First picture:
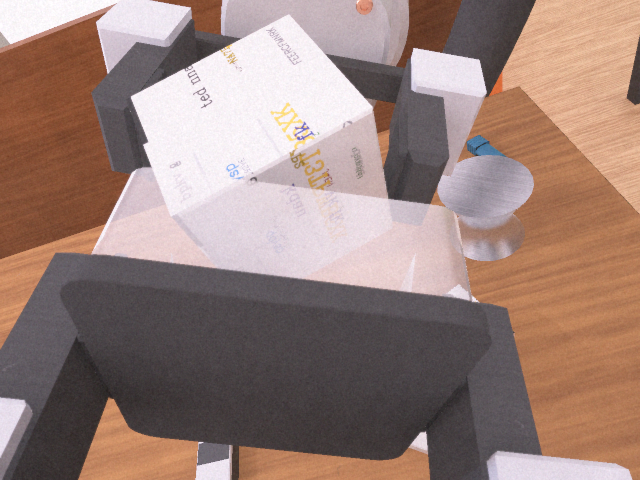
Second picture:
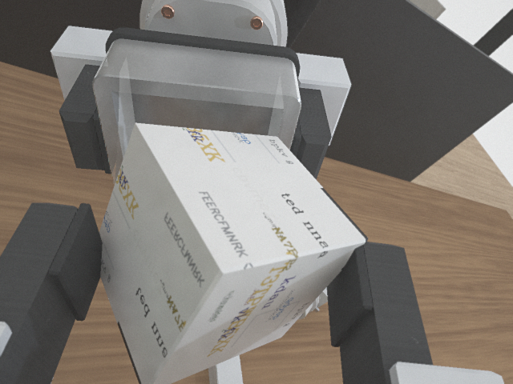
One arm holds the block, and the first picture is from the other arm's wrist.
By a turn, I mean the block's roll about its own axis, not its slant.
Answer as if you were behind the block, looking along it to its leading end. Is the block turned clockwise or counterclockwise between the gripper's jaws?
Clockwise

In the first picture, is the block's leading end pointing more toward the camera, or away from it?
Toward
